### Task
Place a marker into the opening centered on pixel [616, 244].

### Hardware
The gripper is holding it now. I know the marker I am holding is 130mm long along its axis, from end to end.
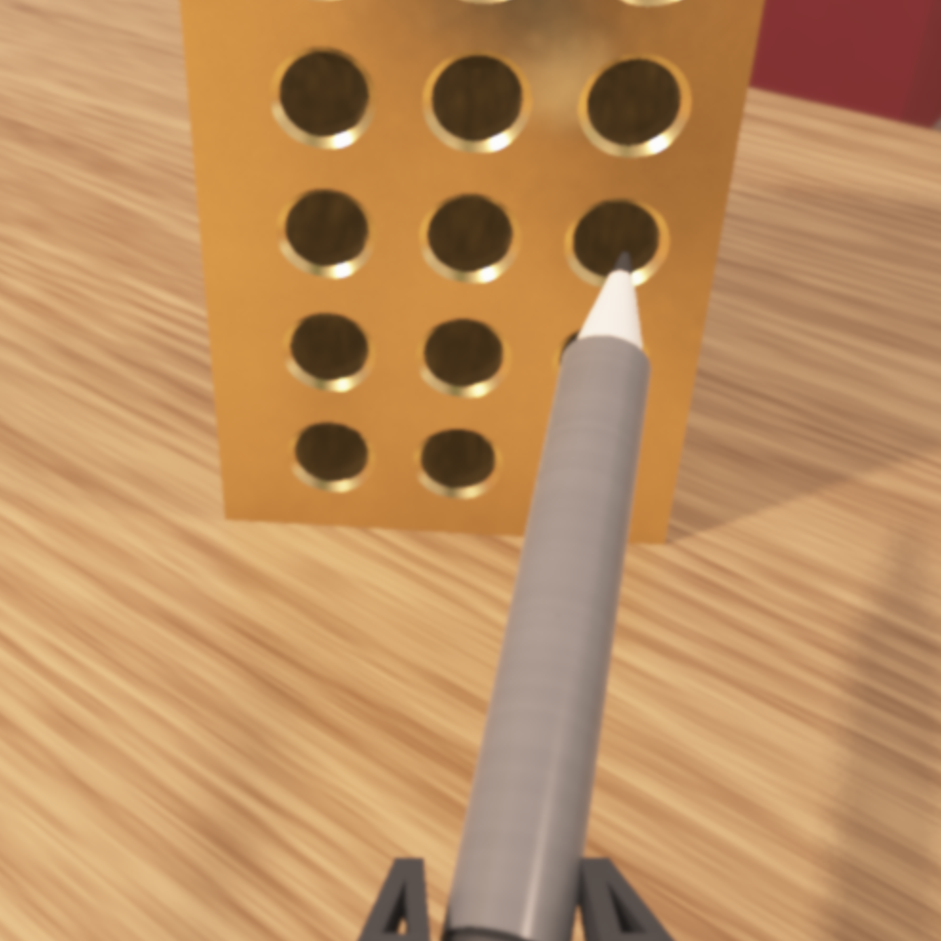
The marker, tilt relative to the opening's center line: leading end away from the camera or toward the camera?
toward

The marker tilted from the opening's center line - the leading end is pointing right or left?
right

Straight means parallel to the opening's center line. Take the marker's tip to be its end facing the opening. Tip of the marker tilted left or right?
Right

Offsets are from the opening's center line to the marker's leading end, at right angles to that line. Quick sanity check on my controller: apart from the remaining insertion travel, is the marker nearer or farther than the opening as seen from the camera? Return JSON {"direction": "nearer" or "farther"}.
{"direction": "nearer"}

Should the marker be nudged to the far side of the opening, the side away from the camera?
Yes

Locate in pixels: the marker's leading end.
(625, 255)

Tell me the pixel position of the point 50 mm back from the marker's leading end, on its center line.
(586, 476)

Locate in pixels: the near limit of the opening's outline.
(609, 206)

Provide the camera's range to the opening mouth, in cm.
24.6 cm

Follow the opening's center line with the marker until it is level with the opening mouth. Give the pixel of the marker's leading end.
(610, 178)
